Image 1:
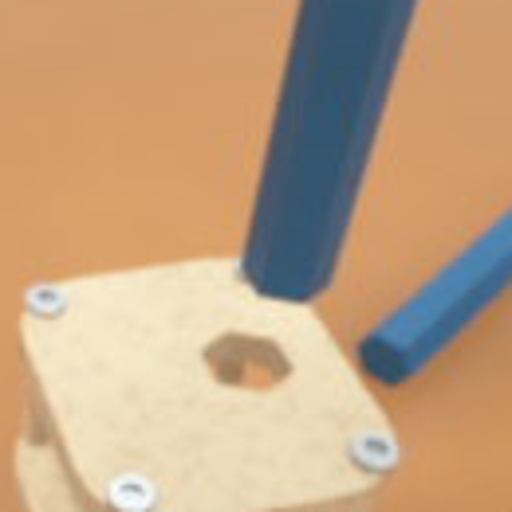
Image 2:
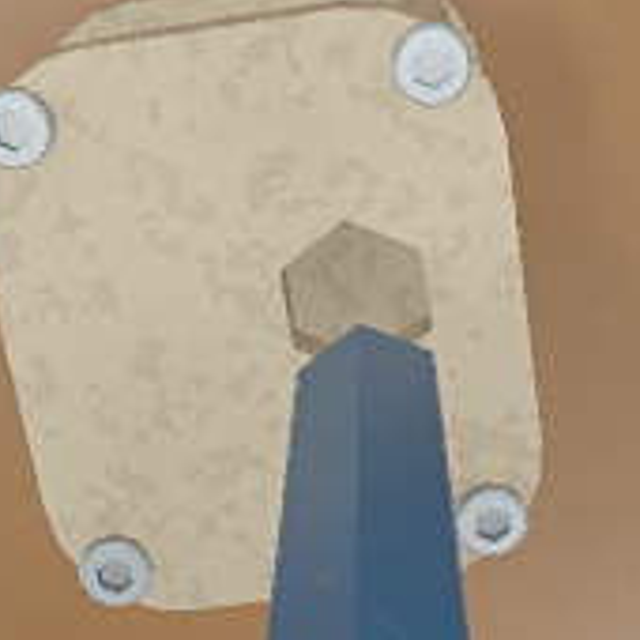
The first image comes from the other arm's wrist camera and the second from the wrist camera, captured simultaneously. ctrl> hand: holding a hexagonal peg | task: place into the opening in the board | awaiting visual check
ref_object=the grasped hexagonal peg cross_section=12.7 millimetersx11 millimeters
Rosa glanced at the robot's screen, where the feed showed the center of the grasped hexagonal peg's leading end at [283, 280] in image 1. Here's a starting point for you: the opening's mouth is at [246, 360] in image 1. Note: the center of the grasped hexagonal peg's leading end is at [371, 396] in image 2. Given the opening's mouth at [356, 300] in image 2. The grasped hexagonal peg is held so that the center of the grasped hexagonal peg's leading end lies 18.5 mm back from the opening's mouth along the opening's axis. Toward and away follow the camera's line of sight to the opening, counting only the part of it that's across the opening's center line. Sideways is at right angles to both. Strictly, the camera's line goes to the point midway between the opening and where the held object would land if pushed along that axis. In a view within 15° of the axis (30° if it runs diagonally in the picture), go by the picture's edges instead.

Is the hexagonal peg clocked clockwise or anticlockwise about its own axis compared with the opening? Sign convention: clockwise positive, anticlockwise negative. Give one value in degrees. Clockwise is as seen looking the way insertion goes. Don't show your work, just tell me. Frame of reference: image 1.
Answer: 0
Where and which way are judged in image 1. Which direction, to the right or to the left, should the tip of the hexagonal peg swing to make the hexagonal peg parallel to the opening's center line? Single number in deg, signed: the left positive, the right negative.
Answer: 0
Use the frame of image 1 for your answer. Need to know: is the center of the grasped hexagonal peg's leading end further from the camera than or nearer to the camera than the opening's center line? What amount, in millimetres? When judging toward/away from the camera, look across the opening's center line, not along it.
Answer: 2.0 mm nearer
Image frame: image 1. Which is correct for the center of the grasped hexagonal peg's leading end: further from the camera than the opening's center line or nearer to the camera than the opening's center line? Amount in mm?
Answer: 2.0 mm nearer
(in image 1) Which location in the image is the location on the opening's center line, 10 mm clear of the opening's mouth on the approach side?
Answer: [258, 312]
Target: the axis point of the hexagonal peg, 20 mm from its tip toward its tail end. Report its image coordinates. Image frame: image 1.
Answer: [315, 160]
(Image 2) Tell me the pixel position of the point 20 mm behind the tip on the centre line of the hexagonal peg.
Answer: [371, 488]
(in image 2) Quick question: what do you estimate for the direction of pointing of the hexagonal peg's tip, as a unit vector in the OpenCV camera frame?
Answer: [-0.01, -0.41, 0.91]
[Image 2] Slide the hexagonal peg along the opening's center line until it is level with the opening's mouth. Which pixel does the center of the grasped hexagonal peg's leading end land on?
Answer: [371, 330]
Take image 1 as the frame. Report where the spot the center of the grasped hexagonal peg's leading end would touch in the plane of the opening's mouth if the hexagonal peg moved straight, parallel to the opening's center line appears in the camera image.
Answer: [259, 372]
